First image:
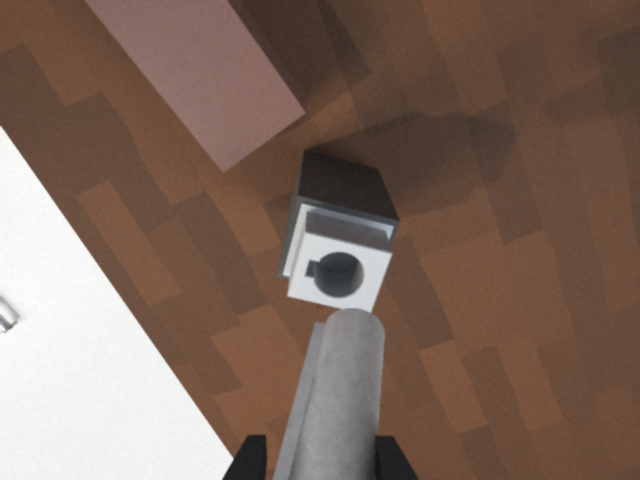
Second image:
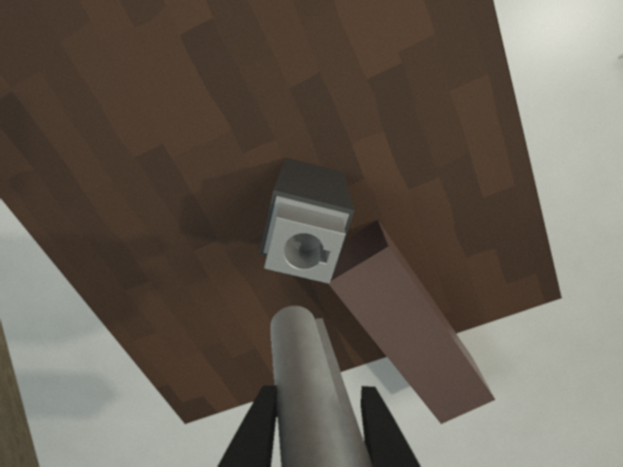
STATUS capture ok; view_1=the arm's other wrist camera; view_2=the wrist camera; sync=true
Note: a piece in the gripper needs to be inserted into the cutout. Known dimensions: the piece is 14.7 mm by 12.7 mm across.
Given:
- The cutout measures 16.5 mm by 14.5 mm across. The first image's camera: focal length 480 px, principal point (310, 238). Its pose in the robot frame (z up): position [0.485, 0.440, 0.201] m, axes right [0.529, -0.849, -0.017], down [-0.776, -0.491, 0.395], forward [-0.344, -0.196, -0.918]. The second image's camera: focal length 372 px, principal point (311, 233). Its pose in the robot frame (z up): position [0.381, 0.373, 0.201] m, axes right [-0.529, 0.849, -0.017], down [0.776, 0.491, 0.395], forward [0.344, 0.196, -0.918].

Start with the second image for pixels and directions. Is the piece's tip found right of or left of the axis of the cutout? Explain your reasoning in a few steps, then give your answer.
Leading end at (292, 325), cutout at (303, 251)
Gap along the axis ≈ 35.7 mm
Pushed straight in, it lands at (298, 265)
Its miss has a component of 3.6 px left
Scale that way ≈ 2.73 px/mm
Offset = 3.6 / 2.73 = 1.3 mm
Answer: Left

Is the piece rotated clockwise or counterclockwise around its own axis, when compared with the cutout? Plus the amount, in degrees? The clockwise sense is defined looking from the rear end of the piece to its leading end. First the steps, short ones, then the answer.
Across its leading end, its midline runs from (266, 327) to (318, 323)
Matched to the cutout, that would run from (267, 321) to (317, 329)
So it's rolled about 15° counterclockwise
Answer: 15° counterclockwise

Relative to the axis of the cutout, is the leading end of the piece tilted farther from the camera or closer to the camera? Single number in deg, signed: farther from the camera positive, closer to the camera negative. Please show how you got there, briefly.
Leading end at (292, 325)
30 mm back along its center line: (307, 402)
If it were straight, that would be at (283, 415)
The difference has a component of 12.4 px closer to the camera
At about 3.54 px/mm, that's 12.4 / 3.54 = 3.5 mm
Its rear end leans asin(3.5 / 30) = 7° that way, so its leading end points farther from the camera
Answer: 7

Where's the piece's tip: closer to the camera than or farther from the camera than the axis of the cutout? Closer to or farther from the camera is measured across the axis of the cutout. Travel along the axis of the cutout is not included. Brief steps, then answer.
The second image: leading end at (292, 325), cutout at (303, 251)
The first image: leading end at (354, 330), cutout at (339, 275)
Let g be the gap along the axis, d the offset away from the second image's camera, and s the offset to the right in the second image
s ≈ -1.3 mm
In the second image it looks 20.9 mm out along the axis: 0.44 g + 0.9 d + 0.01 s = 20.9
In the first image it looks 11.9 mm out along the axis: 0.47 g - 0.87 d - 0.16 s = 11.9
Solving: g = 35.6 mm, d = 5.8 mm
Answer: Farther

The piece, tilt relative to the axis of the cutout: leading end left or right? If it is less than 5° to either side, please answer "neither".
Left

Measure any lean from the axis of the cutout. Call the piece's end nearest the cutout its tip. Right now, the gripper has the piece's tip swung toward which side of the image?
Left

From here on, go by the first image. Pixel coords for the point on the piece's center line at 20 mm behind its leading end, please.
(343, 404)

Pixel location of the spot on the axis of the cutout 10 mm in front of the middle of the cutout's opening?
(340, 293)

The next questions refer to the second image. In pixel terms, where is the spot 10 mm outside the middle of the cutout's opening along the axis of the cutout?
(302, 264)

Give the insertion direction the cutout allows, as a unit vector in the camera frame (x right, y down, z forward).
[0.02, -0.40, 0.92]

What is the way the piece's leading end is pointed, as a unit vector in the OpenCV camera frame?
[-0.15, -0.29, 0.94]

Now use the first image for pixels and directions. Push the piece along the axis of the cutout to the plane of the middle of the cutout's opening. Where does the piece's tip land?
(346, 258)

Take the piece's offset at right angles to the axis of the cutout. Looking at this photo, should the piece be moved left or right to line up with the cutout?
It should be moved left.
